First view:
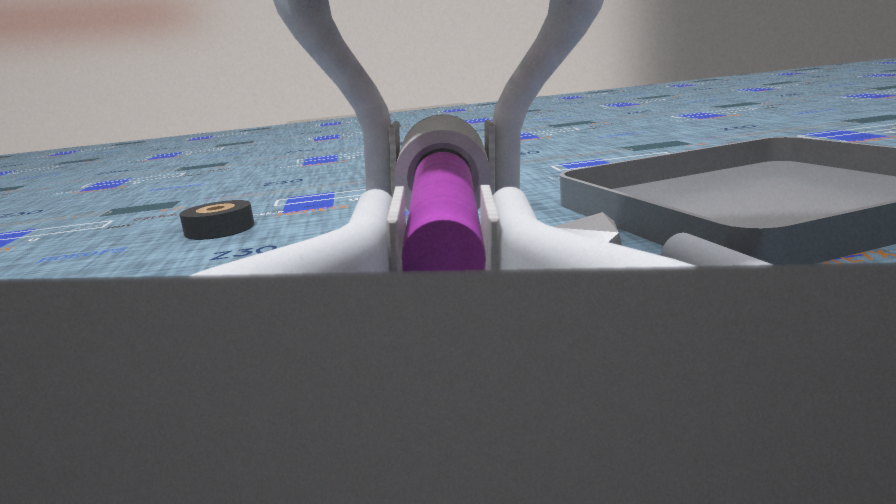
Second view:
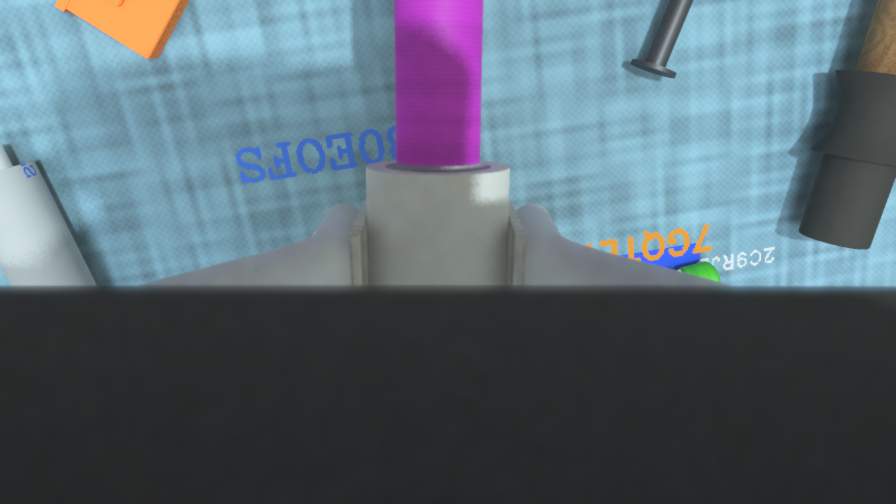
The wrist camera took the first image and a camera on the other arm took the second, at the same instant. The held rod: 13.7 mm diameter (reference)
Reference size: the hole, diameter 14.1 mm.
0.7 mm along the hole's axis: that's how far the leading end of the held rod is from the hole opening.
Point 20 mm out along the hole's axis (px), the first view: (443, 202)
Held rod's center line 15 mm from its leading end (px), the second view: (438, 65)
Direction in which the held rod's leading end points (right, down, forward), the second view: [-0.01, 0.97, 0.24]
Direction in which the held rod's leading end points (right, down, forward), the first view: [-0.01, -0.36, 0.93]
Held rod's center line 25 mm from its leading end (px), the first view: (443, 211)
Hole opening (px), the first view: (442, 178)
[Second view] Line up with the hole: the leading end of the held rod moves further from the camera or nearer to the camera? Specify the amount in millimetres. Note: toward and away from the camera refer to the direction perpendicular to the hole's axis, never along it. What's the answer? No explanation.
Nearer, 0.2 mm
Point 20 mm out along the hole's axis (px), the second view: (438, 36)
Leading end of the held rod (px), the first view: (443, 180)
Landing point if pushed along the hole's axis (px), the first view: (443, 179)
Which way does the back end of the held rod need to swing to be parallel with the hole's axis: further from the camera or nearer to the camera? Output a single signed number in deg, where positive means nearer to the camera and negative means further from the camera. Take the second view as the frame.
+0.2
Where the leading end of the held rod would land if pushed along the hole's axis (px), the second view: (437, 165)
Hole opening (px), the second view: (437, 166)
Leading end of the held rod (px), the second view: (437, 161)
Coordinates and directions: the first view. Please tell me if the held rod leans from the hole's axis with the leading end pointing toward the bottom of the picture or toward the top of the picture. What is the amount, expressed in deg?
Up, 0.2°
